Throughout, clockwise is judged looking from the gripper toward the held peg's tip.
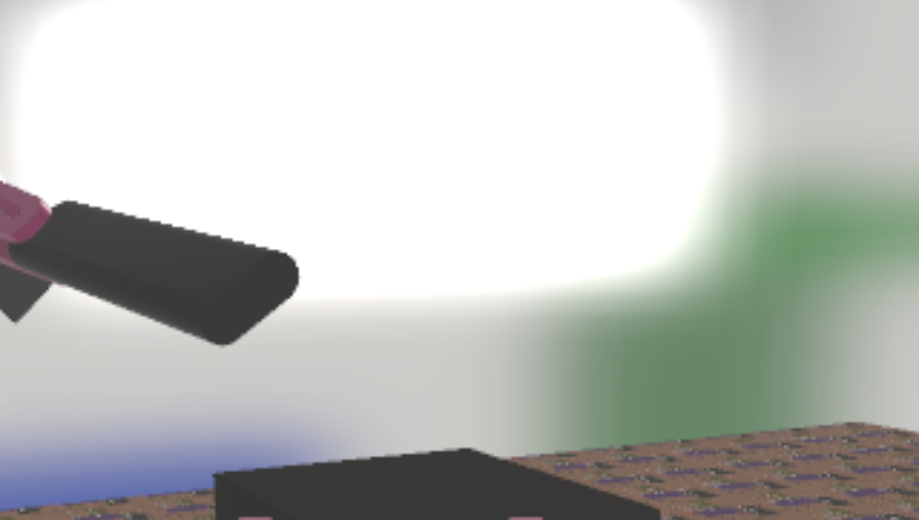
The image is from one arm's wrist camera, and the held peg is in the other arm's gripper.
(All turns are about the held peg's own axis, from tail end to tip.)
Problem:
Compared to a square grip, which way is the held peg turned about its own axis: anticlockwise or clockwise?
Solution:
Anticlockwise
